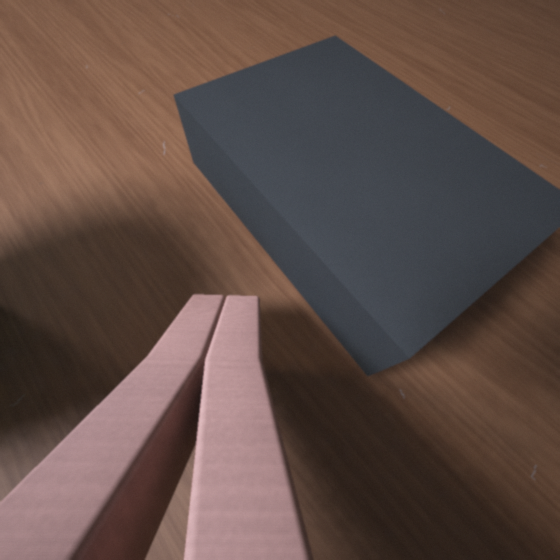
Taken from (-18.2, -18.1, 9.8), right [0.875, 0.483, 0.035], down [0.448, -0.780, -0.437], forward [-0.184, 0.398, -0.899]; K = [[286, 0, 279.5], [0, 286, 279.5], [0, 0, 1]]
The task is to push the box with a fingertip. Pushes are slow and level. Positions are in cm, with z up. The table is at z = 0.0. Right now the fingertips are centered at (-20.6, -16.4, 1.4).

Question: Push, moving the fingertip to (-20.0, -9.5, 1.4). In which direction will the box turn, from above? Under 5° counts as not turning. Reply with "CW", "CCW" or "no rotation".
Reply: no rotation

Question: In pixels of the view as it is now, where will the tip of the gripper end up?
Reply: (337, 184)
